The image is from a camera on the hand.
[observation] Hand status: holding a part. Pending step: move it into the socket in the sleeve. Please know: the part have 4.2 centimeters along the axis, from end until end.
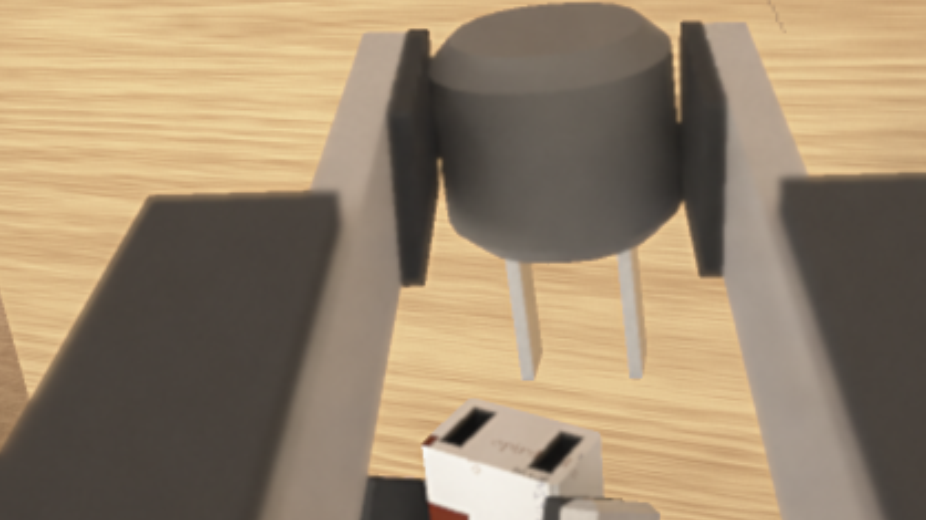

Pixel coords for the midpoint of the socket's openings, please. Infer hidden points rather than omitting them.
[511, 439]

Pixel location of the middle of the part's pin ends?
[585, 367]

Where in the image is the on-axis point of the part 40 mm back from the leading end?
[547, 45]

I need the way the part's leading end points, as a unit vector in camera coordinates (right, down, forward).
[0.10, 0.92, 0.38]

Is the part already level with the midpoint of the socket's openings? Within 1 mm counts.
no

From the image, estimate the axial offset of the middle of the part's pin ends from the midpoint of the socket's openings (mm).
11.2 mm

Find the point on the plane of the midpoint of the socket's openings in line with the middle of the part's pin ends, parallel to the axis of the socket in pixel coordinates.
[590, 446]

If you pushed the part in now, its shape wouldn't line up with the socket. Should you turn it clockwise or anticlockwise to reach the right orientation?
Turn it clockwise.

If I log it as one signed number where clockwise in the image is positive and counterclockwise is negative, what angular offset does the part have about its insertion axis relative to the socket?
-21°

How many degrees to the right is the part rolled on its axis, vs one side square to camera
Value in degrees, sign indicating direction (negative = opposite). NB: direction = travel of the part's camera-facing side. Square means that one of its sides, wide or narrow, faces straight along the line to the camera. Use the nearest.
-11

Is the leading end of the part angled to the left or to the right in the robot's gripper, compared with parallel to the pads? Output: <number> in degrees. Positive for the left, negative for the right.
-5

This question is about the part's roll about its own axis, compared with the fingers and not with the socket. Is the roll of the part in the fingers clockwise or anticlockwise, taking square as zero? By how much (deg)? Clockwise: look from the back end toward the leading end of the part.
clockwise, 9°

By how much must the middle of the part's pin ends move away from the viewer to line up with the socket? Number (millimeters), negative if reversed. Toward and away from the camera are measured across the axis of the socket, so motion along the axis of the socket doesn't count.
2.7

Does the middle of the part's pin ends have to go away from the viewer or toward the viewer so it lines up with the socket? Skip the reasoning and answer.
away

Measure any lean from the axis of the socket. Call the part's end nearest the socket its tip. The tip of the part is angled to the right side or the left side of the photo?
It is angled to the right side.

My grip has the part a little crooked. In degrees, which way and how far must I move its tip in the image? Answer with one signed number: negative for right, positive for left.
3°

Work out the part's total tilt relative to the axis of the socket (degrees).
3°

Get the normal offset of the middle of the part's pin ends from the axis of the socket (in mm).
10.0 mm
